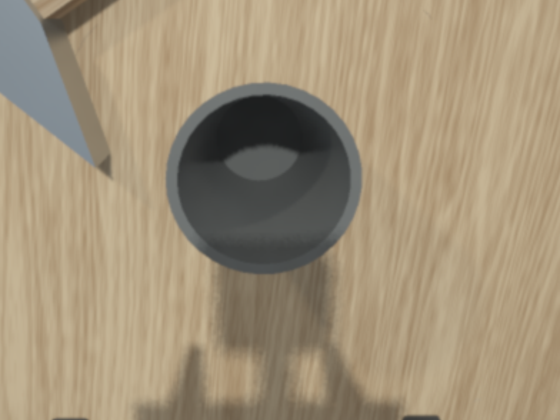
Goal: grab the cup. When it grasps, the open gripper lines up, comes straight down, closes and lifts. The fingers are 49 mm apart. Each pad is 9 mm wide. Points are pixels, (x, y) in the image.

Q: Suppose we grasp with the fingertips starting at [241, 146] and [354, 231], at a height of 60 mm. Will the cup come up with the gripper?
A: Yes.
